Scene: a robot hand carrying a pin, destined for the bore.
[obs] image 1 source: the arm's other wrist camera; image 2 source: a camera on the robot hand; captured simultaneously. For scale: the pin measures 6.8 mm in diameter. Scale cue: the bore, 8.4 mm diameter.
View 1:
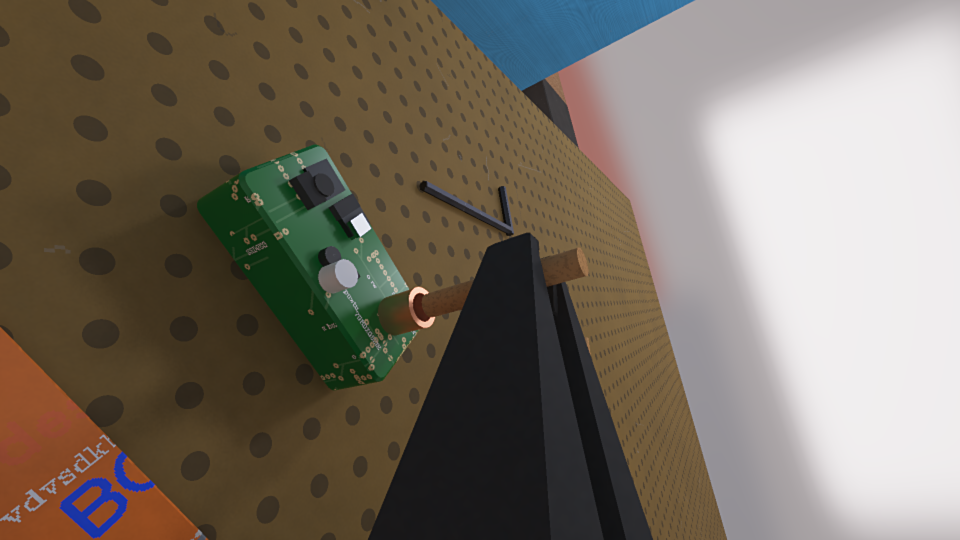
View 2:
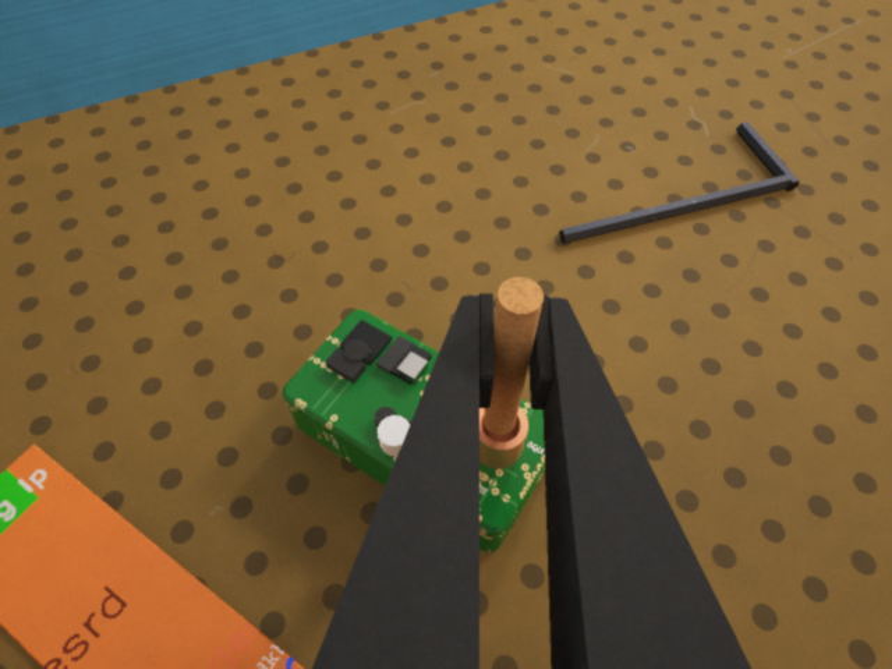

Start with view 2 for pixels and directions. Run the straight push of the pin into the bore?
Yes. It's lined up and straight, so guide it straight in.
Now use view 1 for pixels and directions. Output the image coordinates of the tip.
[429, 305]
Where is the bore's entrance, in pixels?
[422, 307]
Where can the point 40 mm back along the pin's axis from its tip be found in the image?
[565, 266]
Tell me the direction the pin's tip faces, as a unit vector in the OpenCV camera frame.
[-0.84, 0.26, 0.47]
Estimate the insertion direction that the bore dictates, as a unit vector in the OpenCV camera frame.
[-0.84, 0.27, 0.47]
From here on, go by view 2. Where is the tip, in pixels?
[499, 420]
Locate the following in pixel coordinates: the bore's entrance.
[501, 424]
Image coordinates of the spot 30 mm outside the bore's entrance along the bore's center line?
[513, 351]
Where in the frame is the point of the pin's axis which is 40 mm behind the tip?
[517, 311]
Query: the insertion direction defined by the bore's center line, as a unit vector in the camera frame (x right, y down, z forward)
[0.00, 0.54, 0.84]
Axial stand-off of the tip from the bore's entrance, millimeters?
3 mm
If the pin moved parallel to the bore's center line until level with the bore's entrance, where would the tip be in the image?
[498, 426]
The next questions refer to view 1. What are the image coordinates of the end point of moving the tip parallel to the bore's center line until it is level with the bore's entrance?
[421, 307]
